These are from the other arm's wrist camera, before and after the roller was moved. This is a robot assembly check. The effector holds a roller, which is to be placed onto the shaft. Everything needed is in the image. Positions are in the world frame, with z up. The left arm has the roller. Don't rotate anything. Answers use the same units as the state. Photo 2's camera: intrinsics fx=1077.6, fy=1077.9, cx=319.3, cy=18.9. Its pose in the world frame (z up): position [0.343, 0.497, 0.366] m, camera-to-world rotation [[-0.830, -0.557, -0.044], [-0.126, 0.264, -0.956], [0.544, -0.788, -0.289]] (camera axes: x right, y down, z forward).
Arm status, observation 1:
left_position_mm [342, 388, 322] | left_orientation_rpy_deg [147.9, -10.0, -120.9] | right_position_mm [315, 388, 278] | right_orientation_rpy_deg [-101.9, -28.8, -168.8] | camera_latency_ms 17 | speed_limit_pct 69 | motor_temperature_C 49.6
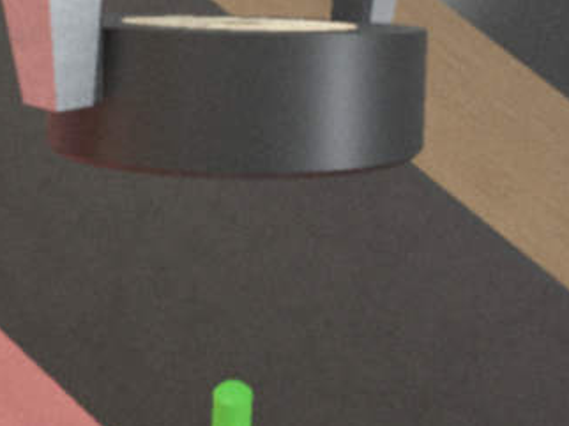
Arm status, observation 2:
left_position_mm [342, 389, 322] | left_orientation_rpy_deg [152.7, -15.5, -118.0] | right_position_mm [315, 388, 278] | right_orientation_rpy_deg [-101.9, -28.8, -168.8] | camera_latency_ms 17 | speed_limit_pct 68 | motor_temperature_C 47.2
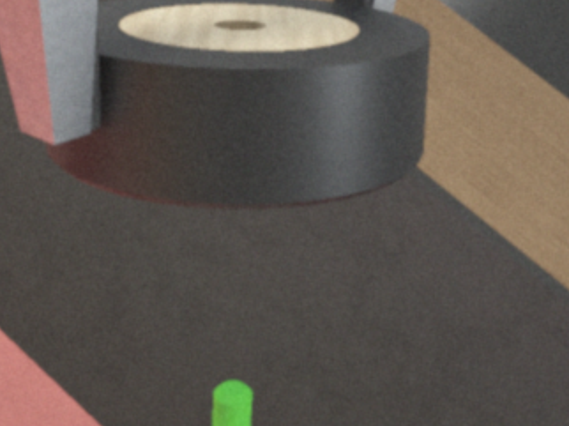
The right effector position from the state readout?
[315, 388, 278]

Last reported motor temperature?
47.2 C

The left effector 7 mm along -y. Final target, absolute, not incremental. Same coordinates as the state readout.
[342, 382, 322]

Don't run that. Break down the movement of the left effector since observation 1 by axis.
[0, 1, 0]

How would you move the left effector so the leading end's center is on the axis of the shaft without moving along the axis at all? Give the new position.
[341, 388, 322]
